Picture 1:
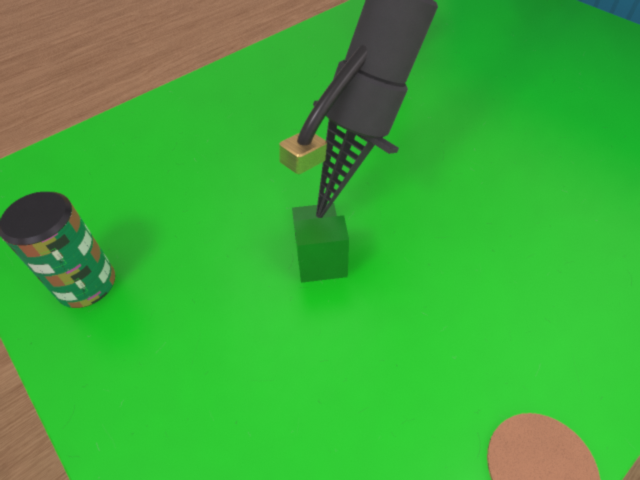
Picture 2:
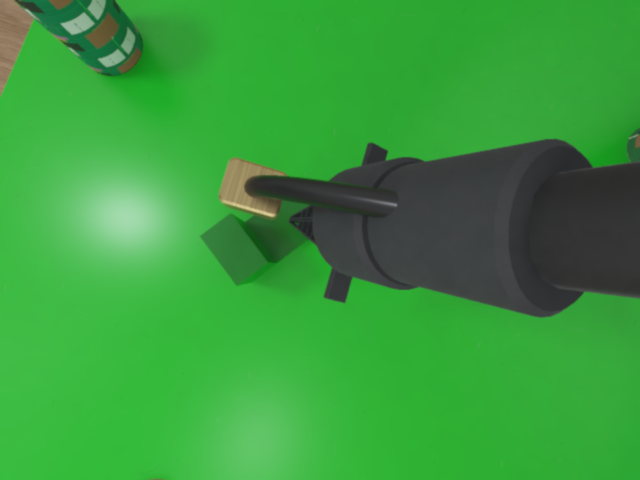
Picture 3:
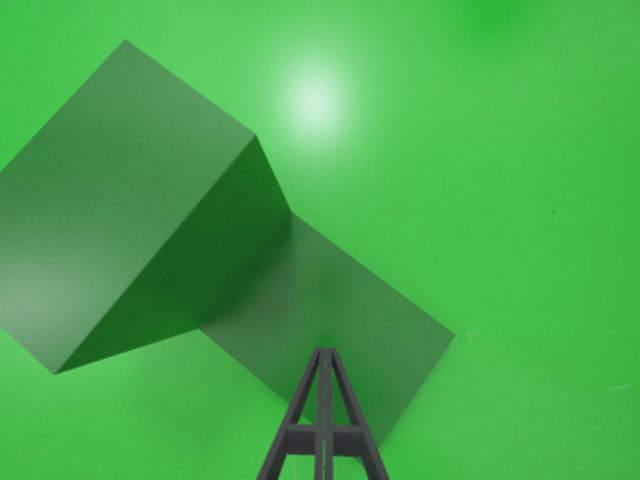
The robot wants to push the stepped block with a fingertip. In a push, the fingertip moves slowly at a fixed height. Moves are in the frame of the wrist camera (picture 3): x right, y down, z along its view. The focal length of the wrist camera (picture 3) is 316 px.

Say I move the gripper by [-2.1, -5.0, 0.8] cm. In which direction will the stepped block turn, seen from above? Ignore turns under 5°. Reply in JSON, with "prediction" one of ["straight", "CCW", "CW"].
{"prediction": "CCW"}
